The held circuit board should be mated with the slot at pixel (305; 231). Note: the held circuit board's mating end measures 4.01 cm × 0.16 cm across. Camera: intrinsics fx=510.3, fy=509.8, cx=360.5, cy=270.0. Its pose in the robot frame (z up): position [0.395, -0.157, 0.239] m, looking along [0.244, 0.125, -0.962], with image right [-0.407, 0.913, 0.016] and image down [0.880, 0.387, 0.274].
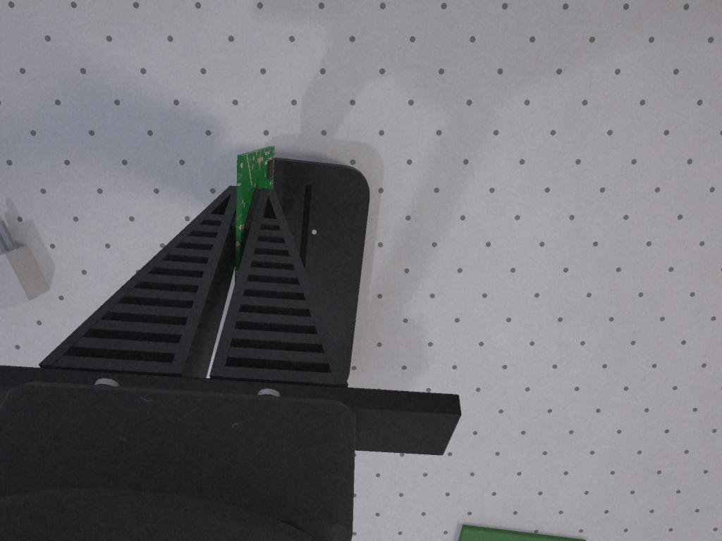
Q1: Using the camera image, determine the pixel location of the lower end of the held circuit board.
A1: (270, 195)
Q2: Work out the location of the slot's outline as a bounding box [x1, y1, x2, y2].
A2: [298, 184, 311, 275]
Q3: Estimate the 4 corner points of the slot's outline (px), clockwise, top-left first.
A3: (305, 184), (311, 185), (304, 275), (298, 274)
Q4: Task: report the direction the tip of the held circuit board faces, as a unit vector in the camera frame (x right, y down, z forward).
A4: [-0.03, -0.27, 0.96]
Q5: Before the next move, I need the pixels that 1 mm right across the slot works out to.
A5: 2.2
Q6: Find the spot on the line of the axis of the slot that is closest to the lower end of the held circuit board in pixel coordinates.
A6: (302, 235)
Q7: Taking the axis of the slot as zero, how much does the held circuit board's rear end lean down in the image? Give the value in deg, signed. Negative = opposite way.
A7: 0
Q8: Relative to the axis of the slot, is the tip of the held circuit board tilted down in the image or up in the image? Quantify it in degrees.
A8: 0 degrees
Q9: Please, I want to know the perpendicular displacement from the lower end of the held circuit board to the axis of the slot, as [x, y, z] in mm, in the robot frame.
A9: [10.9, 18.8, 0.0]
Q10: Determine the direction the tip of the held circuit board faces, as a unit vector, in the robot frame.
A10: [0.01, -0.01, -1.00]
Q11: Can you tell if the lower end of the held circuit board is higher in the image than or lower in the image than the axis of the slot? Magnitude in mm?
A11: Higher, 17.6 mm
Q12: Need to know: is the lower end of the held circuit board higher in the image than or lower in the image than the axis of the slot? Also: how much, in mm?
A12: Higher, 17.6 mm
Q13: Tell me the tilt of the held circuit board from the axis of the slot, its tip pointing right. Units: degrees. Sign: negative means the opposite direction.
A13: -1
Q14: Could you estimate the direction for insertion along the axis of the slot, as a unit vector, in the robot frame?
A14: [0.00, 0.00, -1.00]
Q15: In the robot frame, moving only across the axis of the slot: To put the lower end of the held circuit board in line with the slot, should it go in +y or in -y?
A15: +y
